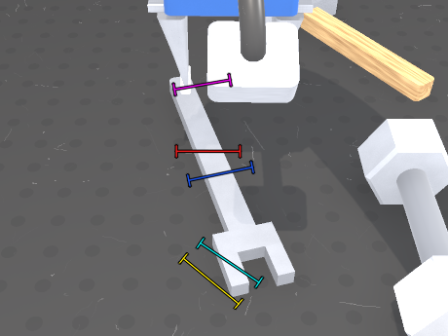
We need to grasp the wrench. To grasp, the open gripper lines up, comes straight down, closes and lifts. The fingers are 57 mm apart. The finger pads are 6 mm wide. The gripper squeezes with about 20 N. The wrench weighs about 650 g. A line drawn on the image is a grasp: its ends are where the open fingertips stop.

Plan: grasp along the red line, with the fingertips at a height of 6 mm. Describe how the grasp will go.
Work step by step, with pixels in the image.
Open fingertips: [176, 151] and [240, 151]
Way in: clear.
The fingers overlap it by 7 mm from their tips.
Width at the pads: 24 mm
Once gripped, the pads press on it about 15° from head-on.
Weight: about 650 g
Center of mass: [217, 175], 33 mm horizontally from the middle of where it's gripped
That's more twist than the pads can resist.
Answer: It swings in the fingers, since they grip too far from its center of mass.
